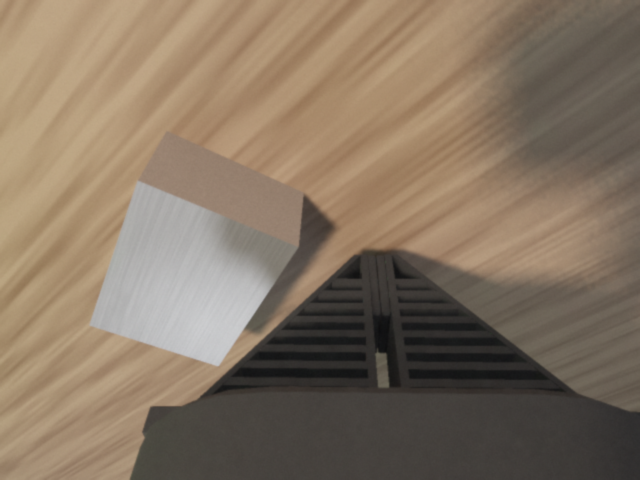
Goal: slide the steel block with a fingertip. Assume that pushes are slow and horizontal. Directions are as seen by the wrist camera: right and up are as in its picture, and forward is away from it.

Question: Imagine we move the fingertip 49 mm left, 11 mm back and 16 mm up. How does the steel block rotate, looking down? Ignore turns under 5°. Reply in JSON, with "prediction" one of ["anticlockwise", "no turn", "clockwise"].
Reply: {"prediction": "anticlockwise"}
